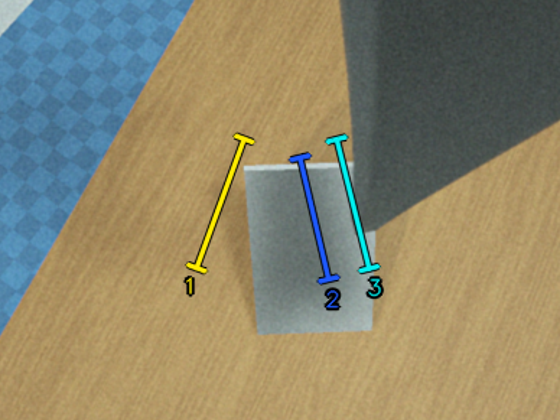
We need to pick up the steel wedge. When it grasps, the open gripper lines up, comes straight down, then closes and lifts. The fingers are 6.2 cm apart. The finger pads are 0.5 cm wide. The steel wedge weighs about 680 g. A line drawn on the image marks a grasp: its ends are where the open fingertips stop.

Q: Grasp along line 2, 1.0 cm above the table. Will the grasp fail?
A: Yes.
